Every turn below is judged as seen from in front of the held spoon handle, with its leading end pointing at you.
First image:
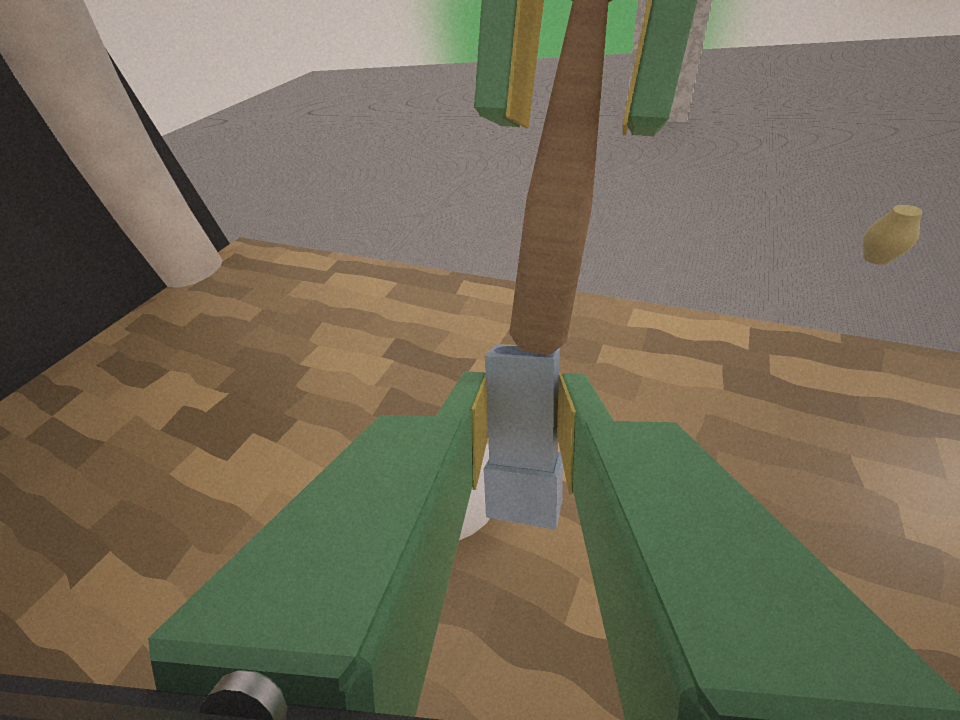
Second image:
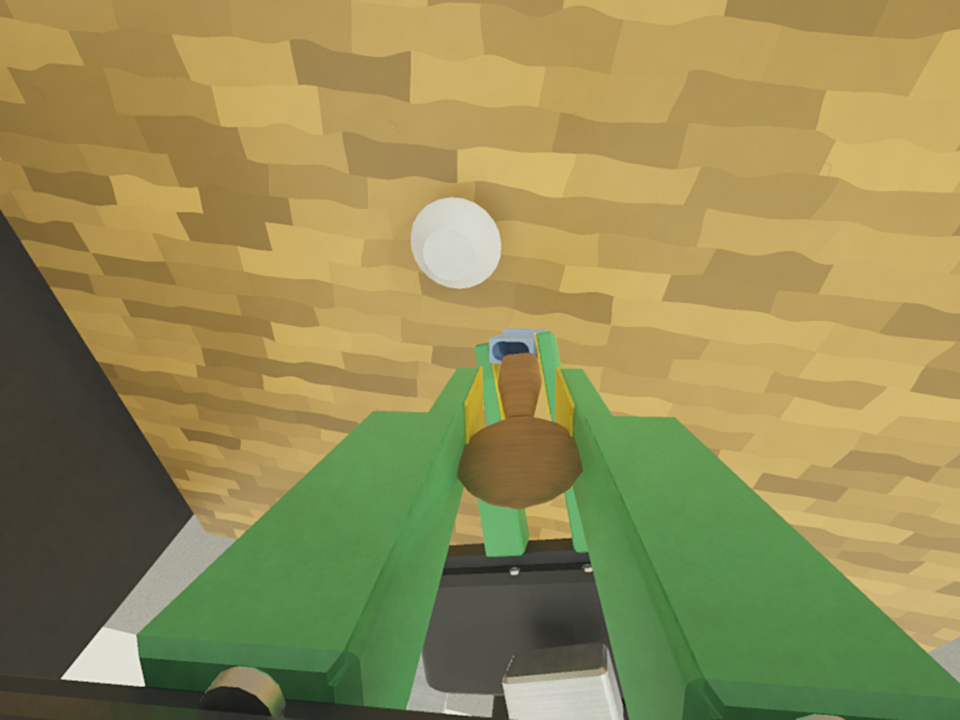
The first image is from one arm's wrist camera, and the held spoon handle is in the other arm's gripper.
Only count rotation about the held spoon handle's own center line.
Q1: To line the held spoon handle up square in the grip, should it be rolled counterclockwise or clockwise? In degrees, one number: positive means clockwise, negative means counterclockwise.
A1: -6.0
